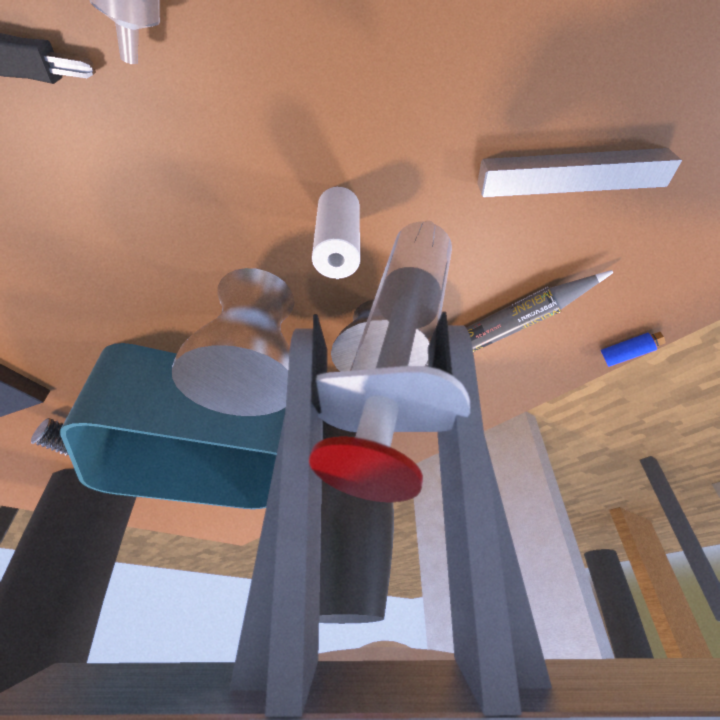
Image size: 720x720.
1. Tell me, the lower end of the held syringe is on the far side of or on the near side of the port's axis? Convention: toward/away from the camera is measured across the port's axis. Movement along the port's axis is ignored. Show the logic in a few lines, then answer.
Tip at (428,227), port at (336,260)
Gap along the axis ≈ 8.7 mm
Pushed straight in, it lands at (424,212)
Its miss has a component of 40.8 px to the near side
Scale that way ≈ 2.55 px/mm
Offset = 40.8 / 2.55 = 16.0 mm
Answer: Near side

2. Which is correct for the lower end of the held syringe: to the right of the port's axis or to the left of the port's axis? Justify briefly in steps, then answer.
Tip at (428,227), port at (336,260)
Gap along the axis ≈ 8.7 mm
Pushed straight in, it lands at (424,212)
Its miss has a component of 91.3 px right
Scale that way ≈ 2.95 px/mm
Offset = 91.3 / 2.95 = 30.9 mm
Answer: Right

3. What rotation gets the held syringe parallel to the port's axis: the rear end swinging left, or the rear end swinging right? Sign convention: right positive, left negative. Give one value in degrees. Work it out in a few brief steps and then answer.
Tip at (428,227)
50 mm back along its center line: (398,340)
If it were straight, that would be at (453,351)
The difference has a component of 54.1 px left
At about 4.44 px/mm, that's 54.1 / 4.44 = 12.2 mm
Its rear end leans asin(12.2 / 50) = 14° that way, so its tip points right
Answer: 14

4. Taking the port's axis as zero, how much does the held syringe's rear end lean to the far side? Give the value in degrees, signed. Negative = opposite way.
-4
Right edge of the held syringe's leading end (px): (435,227)
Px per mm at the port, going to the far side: 2.3
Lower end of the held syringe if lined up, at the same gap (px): (335,275)
